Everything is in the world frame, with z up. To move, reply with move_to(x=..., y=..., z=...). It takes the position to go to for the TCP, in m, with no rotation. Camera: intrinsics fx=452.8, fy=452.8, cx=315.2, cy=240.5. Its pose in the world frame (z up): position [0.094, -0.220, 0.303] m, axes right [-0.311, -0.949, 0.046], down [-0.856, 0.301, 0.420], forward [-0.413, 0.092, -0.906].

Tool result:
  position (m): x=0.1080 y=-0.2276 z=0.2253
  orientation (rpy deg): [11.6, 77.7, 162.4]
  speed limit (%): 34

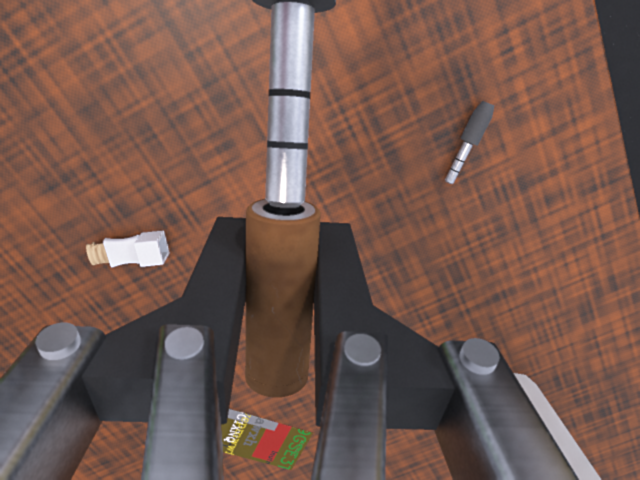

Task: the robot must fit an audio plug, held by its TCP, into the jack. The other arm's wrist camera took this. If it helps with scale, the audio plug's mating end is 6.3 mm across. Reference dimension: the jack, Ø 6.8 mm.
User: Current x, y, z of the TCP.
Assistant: x=0.1080 y=-0.2276 z=0.2253
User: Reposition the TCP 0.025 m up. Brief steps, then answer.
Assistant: Now at x=0.1080 y=-0.2276 z=0.2253
Move by x=0.0000 y=0.0000 z=0.0250
x: 0.1080 + 0.0000 = 0.1080
y: -0.2276 + 0.0000 = -0.2276
z: 0.2253 + 0.0250 = 0.2503
Final answer: move_to(x=0.1080, y=-0.2276, z=0.2503)
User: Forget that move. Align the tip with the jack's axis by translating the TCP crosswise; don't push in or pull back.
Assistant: move_to(x=0.1081, y=-0.2274, z=0.2253)
